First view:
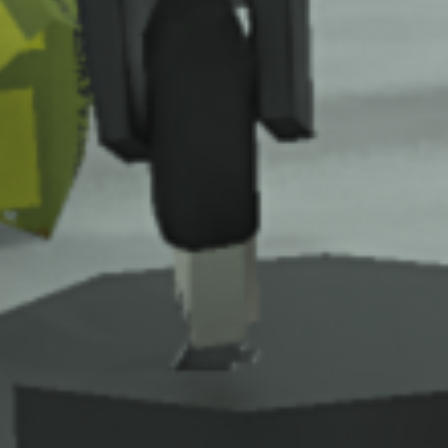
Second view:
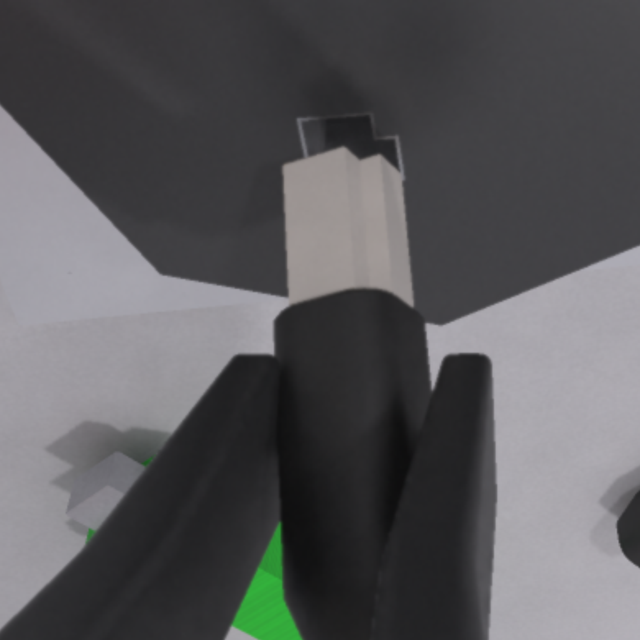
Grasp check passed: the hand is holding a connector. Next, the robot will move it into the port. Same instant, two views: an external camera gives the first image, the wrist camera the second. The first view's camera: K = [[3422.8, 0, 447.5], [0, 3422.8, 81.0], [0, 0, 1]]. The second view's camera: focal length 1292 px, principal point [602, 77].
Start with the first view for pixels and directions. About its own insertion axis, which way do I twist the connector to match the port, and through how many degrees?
Clockwise, through 19 degrees.
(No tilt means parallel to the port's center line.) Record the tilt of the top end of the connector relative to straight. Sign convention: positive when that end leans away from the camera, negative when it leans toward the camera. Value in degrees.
-24°
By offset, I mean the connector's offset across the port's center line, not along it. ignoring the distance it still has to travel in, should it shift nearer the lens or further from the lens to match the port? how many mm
nearer the lens, 1.7 mm
